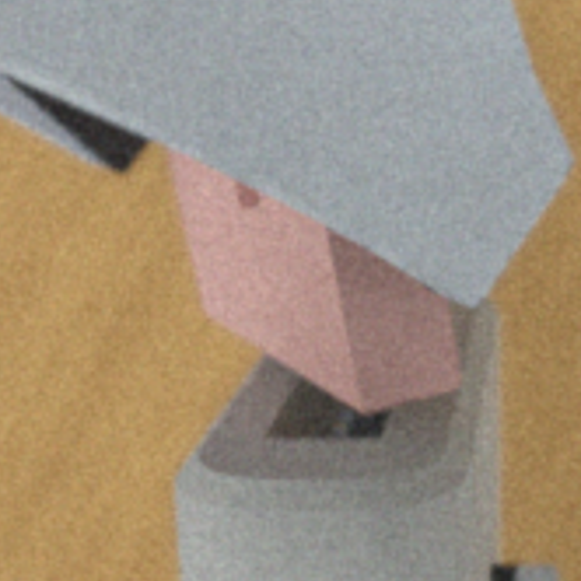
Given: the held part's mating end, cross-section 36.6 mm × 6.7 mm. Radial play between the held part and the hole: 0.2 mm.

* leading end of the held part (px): (318, 348)
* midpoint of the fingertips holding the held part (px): (304, 167)
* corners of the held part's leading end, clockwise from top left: (205, 317), (283, 296), (463, 388), (364, 417)
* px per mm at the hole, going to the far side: 3.4
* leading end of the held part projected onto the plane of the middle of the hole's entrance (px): (318, 364)
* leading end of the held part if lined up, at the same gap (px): (357, 347)
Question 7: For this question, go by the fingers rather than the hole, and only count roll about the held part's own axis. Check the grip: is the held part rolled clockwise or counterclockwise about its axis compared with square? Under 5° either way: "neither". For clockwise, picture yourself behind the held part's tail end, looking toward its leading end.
clockwise
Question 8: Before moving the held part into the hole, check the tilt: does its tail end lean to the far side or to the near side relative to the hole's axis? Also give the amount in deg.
near side, 1°
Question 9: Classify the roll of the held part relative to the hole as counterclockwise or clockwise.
counterclockwise
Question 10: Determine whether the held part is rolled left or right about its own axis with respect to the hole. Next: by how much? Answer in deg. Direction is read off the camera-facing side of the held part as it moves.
right, 27°
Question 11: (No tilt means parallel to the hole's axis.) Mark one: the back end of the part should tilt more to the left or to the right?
right
